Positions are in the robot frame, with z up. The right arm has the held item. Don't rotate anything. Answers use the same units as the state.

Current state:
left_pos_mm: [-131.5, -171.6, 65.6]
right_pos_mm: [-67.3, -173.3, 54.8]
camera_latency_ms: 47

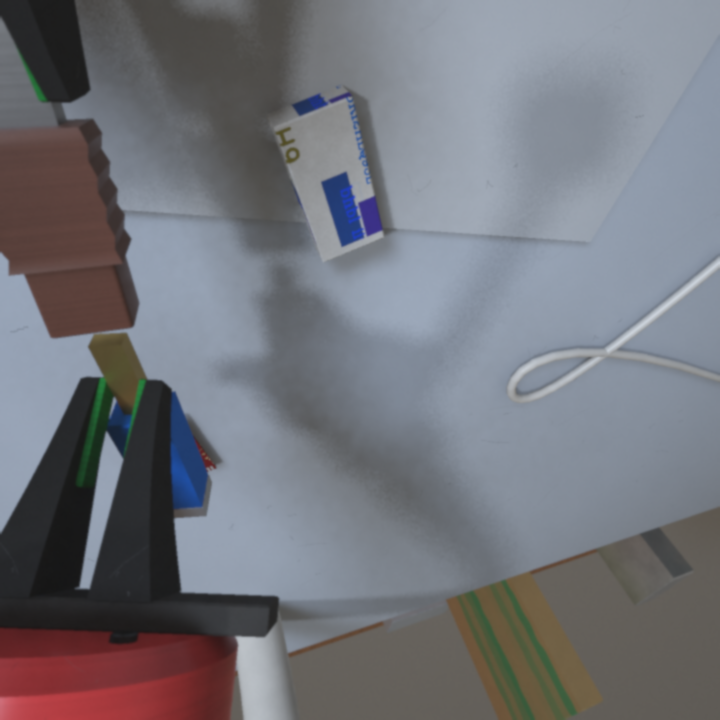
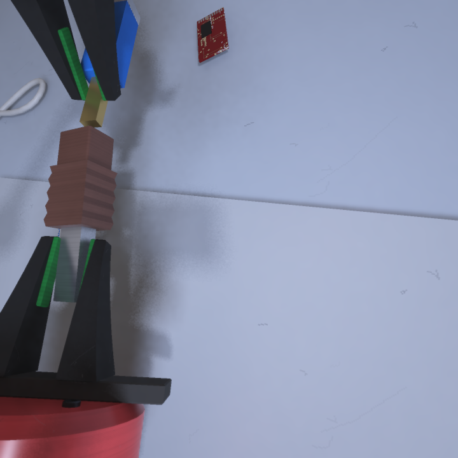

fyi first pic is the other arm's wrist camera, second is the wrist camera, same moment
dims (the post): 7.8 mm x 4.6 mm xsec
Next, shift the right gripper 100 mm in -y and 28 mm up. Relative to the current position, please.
[0.0, -100.0, 28.0]
